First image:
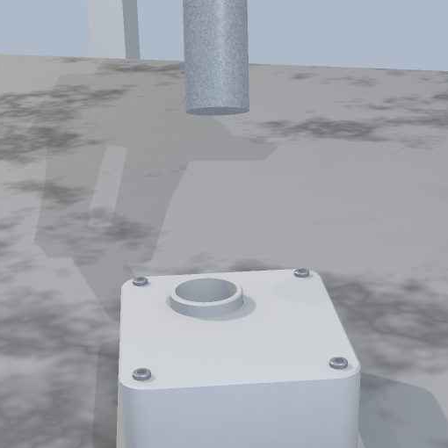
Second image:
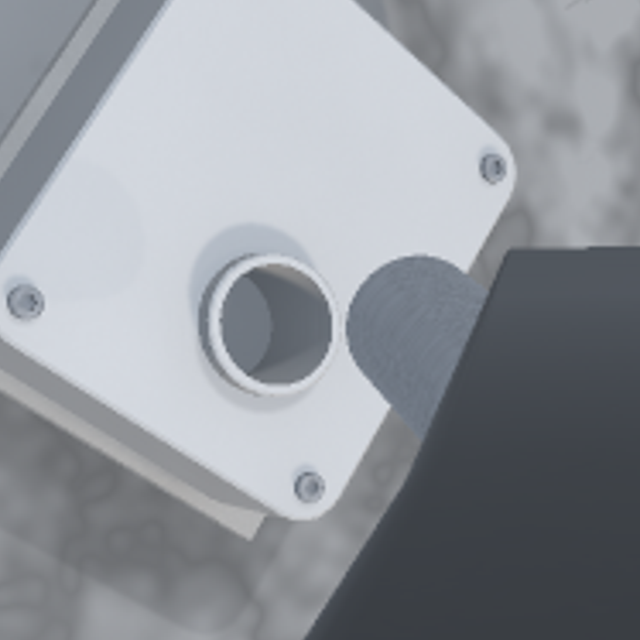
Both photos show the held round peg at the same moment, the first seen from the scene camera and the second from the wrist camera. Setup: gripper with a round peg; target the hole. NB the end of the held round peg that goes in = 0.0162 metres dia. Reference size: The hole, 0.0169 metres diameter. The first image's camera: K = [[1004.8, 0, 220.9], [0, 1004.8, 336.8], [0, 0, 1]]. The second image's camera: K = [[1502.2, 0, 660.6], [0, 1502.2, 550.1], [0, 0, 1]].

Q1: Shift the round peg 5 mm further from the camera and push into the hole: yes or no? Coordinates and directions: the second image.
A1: No. Tilt the round peg's back end 16° toward the top of the picture and 13° further from the camera, pivoting on its tip. Then make that move, and guide it straight in.
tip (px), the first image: (217, 111)
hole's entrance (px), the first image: (206, 289)
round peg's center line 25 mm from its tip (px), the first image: (215, 10)
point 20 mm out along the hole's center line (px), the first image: (203, 219)
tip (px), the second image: (416, 326)
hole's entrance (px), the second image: (277, 325)
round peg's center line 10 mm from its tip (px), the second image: (443, 351)
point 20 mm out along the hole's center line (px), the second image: (345, 325)
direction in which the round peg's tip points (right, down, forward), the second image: [-0.42, -0.40, 0.81]
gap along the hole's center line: 48 mm
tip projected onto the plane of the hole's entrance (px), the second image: (240, 324)
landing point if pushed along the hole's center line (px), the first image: (221, 284)
